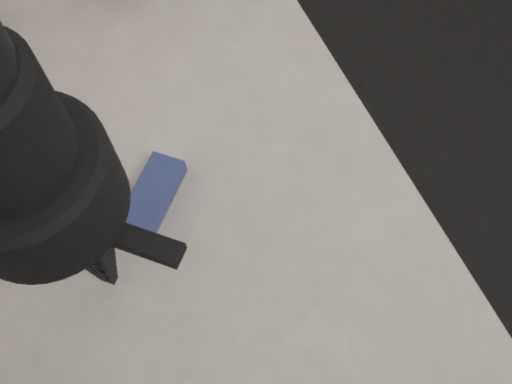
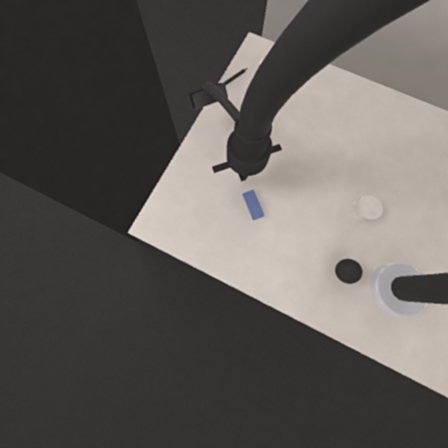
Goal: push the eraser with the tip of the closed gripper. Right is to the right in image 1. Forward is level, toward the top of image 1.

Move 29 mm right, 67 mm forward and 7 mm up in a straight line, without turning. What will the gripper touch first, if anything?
The eraser
